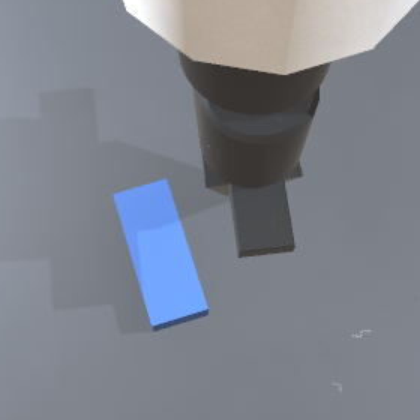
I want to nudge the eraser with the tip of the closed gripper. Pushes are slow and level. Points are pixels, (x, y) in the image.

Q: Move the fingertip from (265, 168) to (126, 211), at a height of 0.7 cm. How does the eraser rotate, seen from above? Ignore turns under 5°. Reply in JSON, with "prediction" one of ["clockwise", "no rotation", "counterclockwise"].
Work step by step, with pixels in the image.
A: In the image, it goes mostly left.
The center of mass is at (160, 254).
The push's line passes above the center of mass.
Pushing left, above the center of mass, turns it counterclockwise.
Answer: {"prediction": "counterclockwise"}
